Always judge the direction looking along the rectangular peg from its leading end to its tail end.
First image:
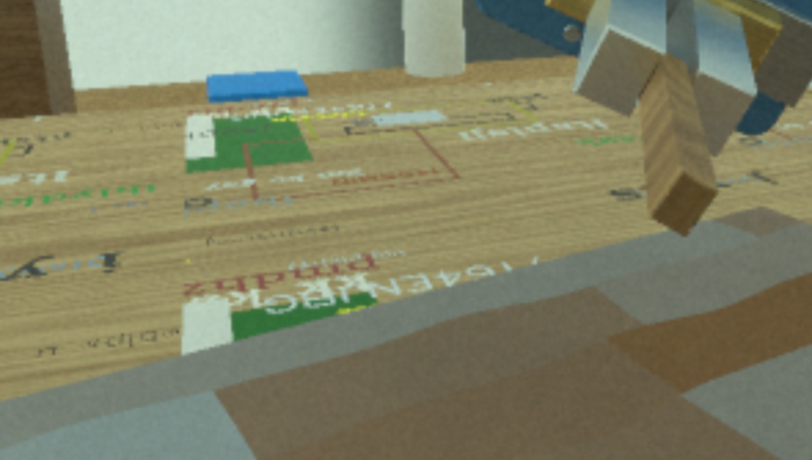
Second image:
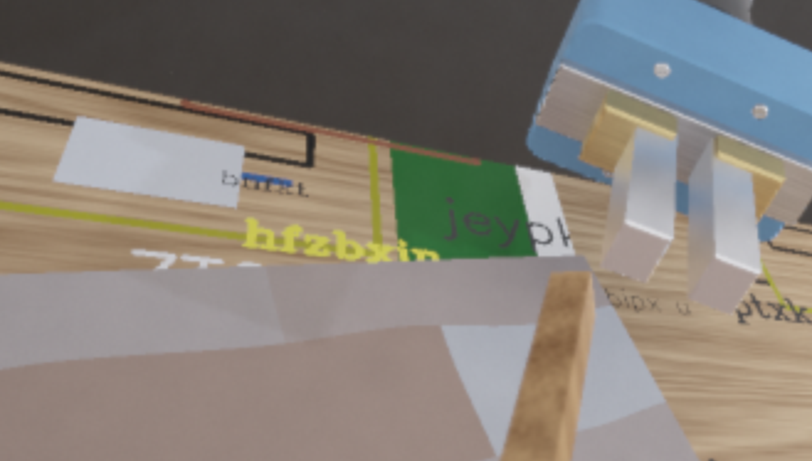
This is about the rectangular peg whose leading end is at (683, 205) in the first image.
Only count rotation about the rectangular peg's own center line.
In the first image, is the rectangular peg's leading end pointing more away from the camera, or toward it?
Toward
